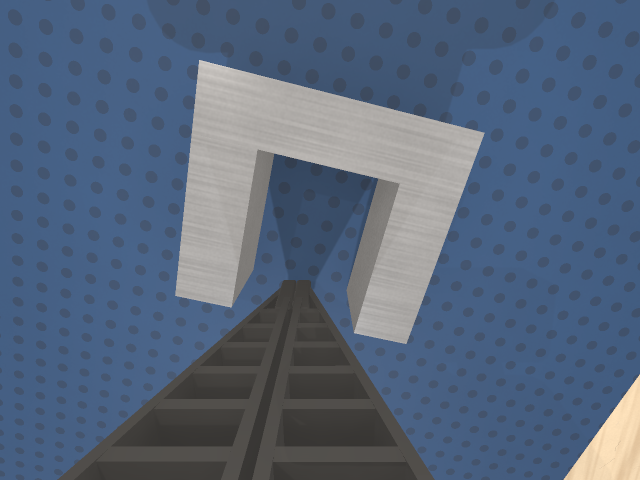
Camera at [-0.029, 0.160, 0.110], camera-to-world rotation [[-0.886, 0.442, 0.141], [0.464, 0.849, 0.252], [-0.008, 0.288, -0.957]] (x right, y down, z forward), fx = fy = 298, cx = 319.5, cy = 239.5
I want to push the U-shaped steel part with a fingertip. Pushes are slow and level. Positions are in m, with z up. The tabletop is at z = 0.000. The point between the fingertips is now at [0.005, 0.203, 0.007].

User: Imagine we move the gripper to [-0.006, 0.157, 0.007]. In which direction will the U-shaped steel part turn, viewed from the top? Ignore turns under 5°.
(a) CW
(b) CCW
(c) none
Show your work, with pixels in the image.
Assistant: The push goes from [297, 297] to [258, 172].
In the image, it goes mostly up.
The center of mass is at [321, 194].
The push's line passes left of the center of mass.
Pushing up, left of the center of mass, turns it clockwise.
Answer: a

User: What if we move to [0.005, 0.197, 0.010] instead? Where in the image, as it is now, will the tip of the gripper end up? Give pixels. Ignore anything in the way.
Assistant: [287, 287]
